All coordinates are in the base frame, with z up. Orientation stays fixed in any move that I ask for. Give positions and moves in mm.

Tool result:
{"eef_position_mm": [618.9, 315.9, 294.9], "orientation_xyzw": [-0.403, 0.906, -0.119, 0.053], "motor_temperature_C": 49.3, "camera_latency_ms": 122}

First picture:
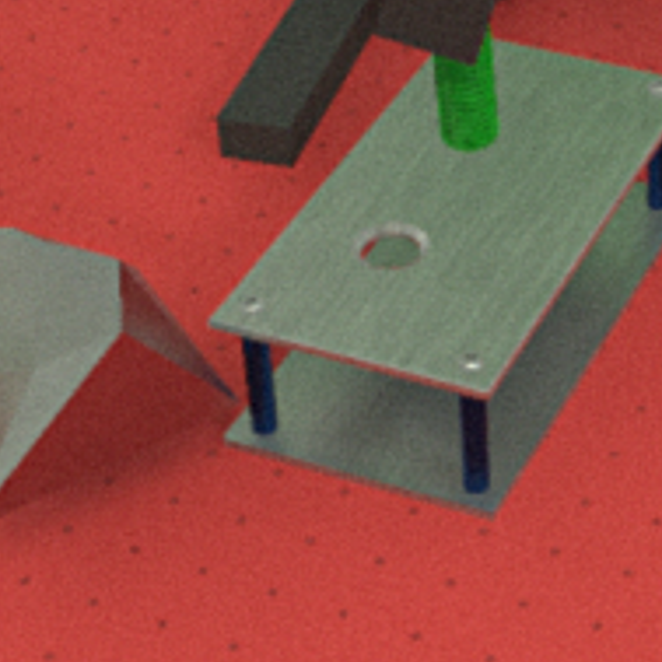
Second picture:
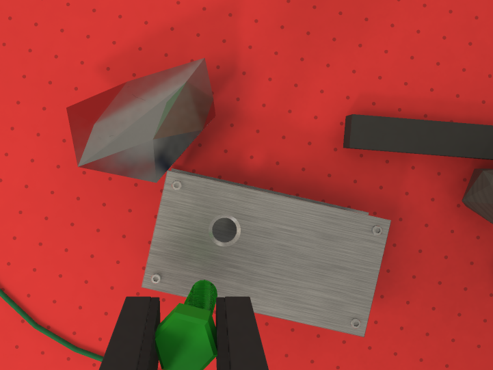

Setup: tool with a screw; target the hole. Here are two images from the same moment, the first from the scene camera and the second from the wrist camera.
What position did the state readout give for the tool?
[618.9, 315.9, 294.9]
